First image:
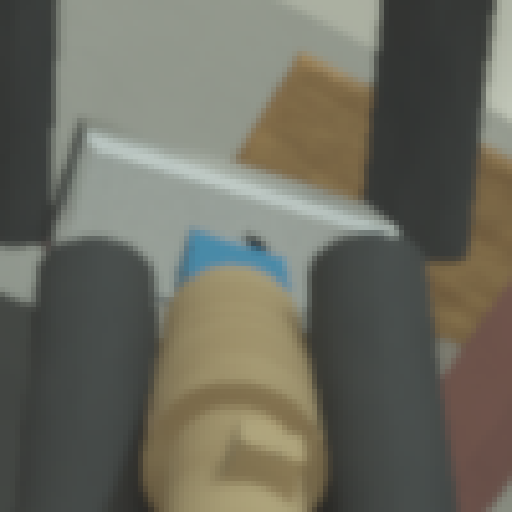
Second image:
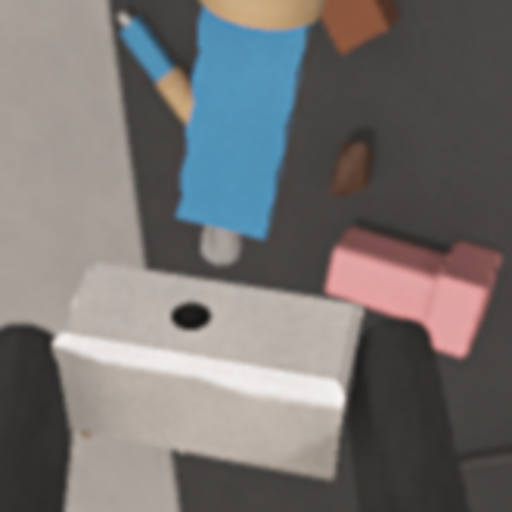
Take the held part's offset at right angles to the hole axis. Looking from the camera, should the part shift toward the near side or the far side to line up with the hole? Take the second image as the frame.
Far side
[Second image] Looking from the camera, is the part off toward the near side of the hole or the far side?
Near side
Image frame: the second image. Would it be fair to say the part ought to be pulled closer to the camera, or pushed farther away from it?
pushed
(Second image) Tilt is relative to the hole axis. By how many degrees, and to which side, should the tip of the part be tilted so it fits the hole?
7° to the right
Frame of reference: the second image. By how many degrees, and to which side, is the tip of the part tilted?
7° to the left
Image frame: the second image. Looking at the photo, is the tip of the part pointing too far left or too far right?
It's pointing too far left.
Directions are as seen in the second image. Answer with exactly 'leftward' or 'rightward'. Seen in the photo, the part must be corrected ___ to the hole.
leftward
